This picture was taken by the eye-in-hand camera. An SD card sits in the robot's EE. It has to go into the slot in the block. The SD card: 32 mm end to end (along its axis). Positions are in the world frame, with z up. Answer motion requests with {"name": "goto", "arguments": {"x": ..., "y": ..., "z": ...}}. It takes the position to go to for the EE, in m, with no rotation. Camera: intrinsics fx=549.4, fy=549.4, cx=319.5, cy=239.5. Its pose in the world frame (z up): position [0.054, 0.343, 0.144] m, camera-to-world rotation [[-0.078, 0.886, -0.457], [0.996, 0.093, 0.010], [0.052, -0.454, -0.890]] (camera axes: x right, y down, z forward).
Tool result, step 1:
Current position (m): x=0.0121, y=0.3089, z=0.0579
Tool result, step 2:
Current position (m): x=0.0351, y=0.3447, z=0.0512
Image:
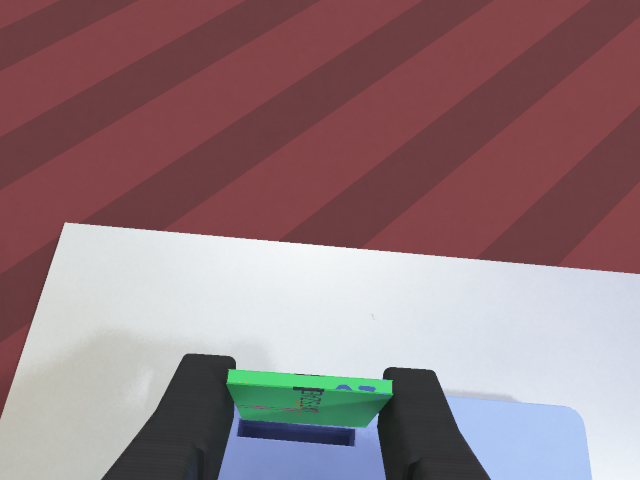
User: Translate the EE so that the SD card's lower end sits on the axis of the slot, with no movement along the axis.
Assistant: {"name": "goto", "arguments": {"x": 0.0359, "y": 0.3434, "z": 0.0512}}
